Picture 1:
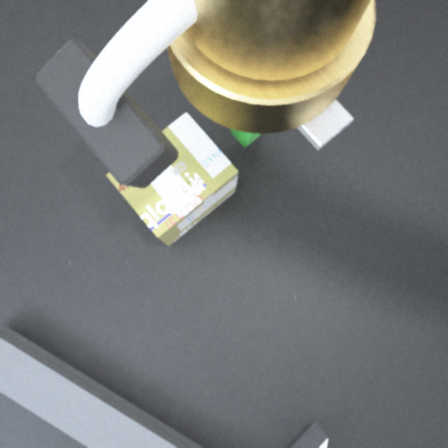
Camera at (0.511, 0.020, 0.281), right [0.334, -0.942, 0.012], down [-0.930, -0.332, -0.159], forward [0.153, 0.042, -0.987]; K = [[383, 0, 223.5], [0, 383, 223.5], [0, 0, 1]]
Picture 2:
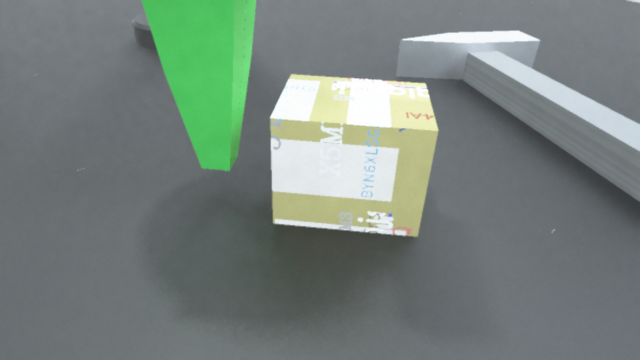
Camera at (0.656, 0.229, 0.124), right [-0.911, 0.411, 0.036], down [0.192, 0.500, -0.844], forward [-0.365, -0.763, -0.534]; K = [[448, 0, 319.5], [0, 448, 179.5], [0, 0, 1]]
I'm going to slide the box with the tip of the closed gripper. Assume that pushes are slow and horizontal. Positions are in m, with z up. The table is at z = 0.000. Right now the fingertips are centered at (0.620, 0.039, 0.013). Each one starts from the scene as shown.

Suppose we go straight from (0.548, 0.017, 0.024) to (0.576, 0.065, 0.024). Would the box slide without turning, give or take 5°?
No

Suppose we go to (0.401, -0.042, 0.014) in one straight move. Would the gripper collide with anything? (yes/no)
yes

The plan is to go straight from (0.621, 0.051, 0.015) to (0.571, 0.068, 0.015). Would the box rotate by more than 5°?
No.

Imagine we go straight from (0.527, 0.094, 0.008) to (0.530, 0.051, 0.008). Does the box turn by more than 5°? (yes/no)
yes

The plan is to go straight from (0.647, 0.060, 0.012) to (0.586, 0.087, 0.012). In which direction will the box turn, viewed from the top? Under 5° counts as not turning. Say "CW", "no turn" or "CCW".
CCW

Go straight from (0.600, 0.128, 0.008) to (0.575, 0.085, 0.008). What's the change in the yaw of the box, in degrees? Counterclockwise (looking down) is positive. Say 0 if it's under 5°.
0

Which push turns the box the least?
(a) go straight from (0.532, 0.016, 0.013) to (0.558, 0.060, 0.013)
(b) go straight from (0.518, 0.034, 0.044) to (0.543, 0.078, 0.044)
(a)

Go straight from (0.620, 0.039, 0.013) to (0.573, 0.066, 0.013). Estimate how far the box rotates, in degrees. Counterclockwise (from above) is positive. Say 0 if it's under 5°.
0

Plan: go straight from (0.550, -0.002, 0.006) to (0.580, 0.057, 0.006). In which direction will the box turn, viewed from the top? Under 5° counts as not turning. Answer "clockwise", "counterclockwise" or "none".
counterclockwise

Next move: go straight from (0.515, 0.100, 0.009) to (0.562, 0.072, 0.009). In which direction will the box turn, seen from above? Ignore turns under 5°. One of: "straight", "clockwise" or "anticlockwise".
straight

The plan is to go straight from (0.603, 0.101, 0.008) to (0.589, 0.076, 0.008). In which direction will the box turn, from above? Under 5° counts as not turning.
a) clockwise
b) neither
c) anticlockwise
a

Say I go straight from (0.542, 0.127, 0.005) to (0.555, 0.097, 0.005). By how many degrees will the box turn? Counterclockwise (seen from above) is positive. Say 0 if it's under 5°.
0

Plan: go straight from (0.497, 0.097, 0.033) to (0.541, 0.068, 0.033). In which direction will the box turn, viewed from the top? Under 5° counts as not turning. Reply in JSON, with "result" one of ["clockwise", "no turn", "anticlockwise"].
{"result": "anticlockwise"}
